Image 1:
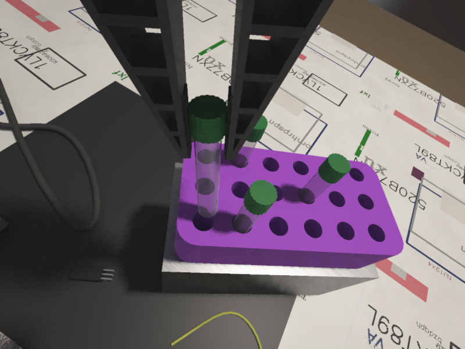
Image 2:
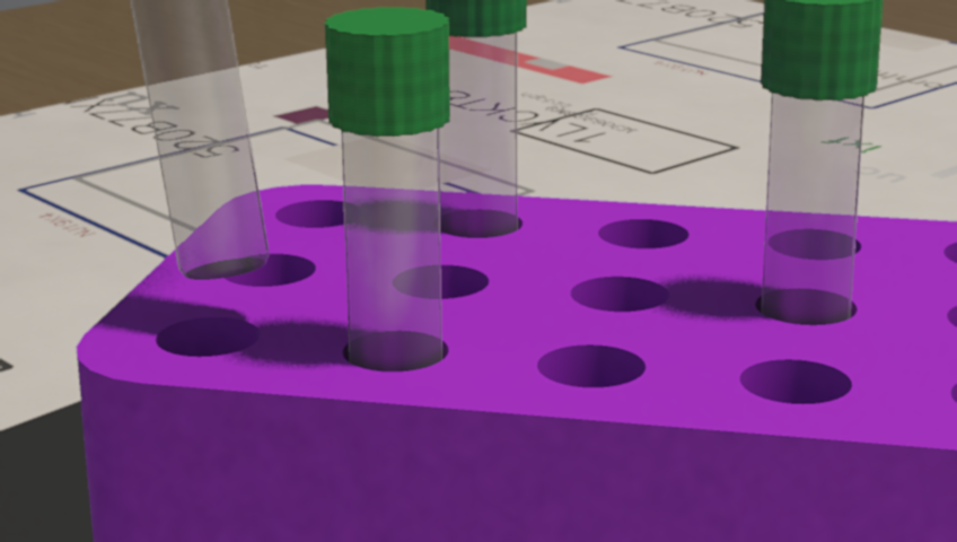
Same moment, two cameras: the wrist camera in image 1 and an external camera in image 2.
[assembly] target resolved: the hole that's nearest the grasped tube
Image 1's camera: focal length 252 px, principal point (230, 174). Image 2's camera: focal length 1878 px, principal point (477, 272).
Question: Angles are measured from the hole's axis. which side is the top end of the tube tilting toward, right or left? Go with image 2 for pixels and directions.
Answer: left
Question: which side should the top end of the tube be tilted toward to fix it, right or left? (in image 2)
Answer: right
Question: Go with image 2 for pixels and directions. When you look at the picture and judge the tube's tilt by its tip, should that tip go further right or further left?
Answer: The tip should go further left.
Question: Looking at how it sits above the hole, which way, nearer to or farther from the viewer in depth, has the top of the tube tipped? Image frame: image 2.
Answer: Away from the viewer
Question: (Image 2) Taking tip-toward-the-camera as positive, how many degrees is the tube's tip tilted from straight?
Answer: 8 degrees
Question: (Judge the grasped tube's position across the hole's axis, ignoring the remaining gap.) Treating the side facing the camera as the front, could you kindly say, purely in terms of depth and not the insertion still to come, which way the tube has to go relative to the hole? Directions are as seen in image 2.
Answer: Toward the front
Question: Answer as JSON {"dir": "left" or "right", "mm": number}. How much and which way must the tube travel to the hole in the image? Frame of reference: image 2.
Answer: {"dir": "left", "mm": 2}
